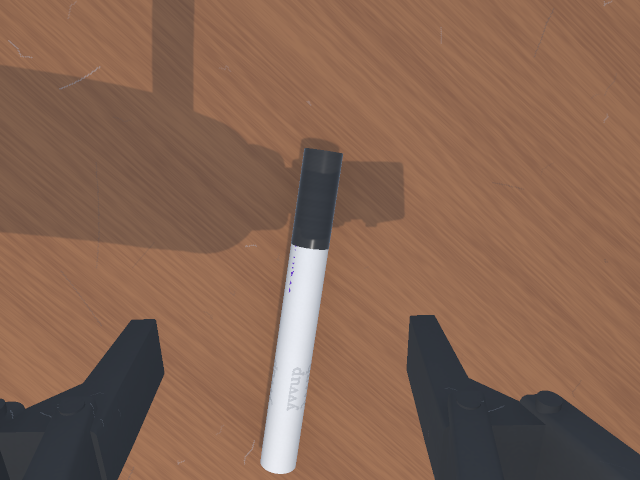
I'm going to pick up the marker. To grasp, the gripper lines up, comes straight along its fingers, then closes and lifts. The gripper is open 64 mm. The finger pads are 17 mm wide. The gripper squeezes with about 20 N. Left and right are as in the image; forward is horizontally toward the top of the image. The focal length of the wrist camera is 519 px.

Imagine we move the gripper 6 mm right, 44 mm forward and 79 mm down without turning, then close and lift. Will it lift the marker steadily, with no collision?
No.

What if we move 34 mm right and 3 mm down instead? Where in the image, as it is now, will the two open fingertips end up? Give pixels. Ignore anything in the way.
[292, 343] and [534, 340]
